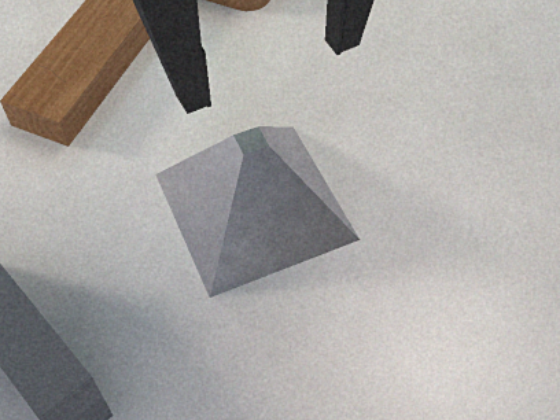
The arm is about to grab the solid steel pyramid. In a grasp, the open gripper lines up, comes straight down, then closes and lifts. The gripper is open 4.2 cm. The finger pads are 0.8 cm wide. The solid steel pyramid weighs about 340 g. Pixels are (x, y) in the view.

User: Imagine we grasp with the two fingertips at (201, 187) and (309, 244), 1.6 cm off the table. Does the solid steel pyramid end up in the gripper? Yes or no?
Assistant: No
